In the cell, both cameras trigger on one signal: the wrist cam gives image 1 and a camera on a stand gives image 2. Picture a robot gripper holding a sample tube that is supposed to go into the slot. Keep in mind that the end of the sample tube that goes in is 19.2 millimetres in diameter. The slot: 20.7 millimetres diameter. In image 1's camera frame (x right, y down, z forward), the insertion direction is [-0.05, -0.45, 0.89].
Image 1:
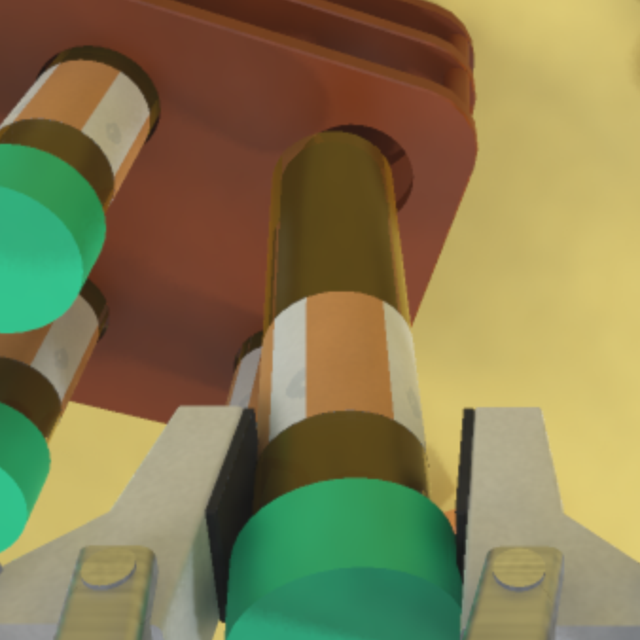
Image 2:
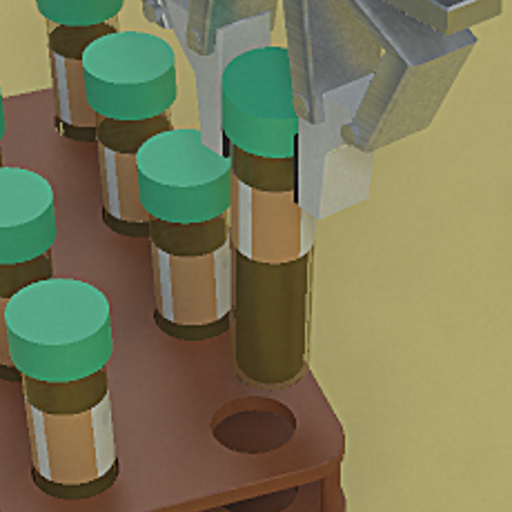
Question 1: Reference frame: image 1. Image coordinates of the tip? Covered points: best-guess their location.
(332, 180)
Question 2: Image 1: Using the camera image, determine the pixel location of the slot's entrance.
(354, 177)
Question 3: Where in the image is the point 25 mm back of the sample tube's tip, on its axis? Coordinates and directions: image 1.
(335, 270)
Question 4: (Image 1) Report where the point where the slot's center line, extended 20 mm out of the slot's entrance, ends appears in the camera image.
(344, 237)
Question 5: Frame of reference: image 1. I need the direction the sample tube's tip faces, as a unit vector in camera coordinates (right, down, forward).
[-0.16, -0.48, 0.86]
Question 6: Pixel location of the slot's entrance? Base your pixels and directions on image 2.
(253, 424)
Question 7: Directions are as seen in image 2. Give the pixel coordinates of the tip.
(270, 363)
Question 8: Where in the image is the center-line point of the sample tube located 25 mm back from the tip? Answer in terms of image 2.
(271, 289)
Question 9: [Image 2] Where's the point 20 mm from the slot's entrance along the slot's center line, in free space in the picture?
(250, 361)
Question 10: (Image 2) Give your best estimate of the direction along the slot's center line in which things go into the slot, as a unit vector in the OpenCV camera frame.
[-0.04, 0.68, 0.73]
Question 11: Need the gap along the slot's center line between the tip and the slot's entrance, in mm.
14.2 mm
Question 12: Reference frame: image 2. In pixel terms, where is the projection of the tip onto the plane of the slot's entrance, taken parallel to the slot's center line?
(271, 407)
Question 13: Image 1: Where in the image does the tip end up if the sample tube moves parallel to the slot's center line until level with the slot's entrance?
(340, 140)
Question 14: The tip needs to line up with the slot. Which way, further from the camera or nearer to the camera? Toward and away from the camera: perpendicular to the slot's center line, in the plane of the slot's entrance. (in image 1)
Further
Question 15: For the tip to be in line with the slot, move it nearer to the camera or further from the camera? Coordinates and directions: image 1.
Further
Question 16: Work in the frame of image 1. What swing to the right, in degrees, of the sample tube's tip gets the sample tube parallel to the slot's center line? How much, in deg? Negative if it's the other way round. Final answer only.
7
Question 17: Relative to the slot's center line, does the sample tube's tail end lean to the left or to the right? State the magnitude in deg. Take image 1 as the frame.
Right, 7°
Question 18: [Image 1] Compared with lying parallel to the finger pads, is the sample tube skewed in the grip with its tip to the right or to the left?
Left
